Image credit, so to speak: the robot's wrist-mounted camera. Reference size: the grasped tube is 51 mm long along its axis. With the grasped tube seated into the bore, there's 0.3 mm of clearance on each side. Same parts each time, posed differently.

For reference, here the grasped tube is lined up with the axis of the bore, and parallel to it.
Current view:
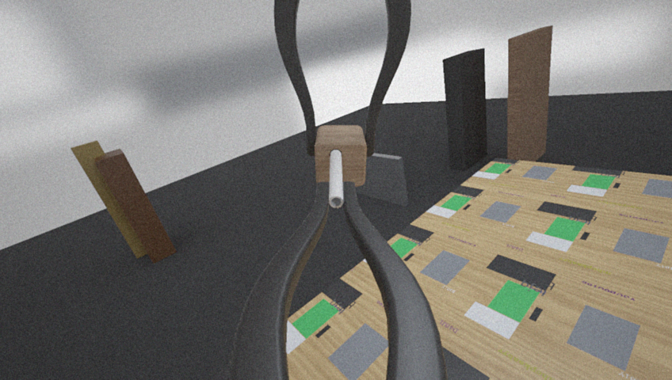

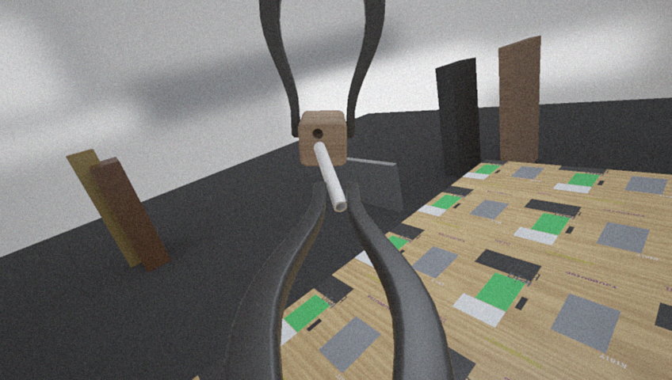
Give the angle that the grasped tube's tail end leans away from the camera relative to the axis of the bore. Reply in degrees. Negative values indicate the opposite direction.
10
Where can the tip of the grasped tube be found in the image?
(319, 146)
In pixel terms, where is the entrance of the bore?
(317, 134)
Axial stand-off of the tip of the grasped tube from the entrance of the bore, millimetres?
18.6 mm

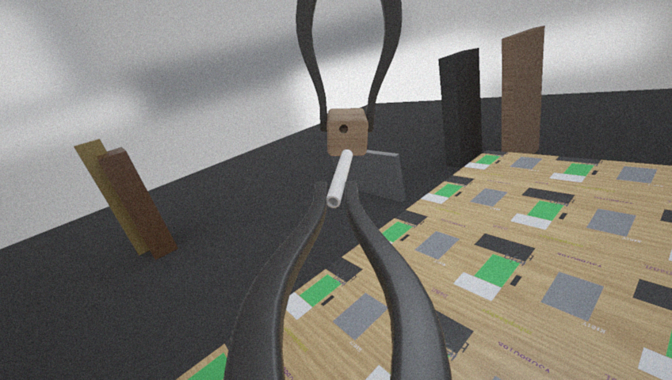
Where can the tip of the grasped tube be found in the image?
(347, 154)
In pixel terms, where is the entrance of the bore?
(343, 129)
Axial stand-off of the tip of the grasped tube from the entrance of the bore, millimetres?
53.0 mm
